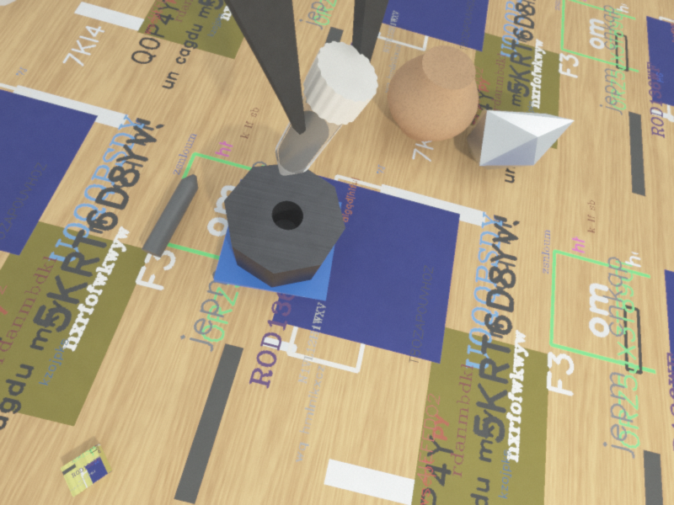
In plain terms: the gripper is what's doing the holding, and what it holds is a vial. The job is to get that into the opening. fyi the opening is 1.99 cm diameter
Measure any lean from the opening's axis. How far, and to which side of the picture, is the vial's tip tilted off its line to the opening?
14° to the left
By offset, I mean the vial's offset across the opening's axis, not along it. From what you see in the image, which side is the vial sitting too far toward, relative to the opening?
The left
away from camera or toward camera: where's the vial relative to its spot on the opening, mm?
away from camera, 6.8 mm
